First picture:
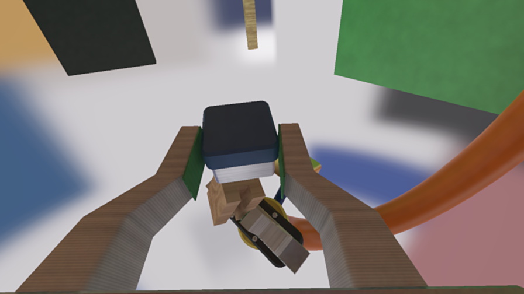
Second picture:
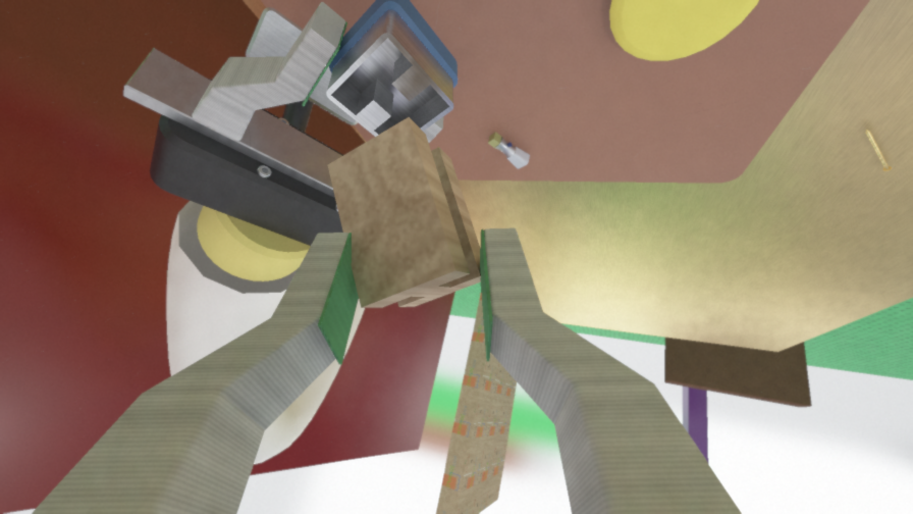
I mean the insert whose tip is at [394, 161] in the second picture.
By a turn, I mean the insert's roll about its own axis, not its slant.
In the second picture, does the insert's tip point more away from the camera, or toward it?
away
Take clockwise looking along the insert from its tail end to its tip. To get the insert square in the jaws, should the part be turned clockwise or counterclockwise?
clockwise
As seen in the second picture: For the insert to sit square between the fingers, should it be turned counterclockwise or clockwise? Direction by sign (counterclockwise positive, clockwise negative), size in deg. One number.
-22
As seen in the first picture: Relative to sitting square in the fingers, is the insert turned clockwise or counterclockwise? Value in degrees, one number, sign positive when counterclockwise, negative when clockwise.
-22
